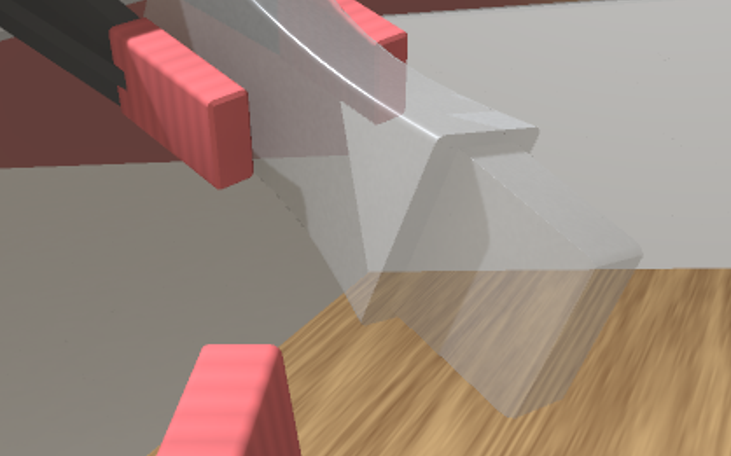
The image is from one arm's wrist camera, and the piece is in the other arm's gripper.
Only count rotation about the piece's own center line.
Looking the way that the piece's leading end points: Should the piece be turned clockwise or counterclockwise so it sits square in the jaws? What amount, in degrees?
clockwise, 18.1 deg
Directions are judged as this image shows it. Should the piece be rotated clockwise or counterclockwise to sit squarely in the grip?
counterclockwise
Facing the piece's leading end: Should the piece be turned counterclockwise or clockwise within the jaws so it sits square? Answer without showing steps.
counterclockwise
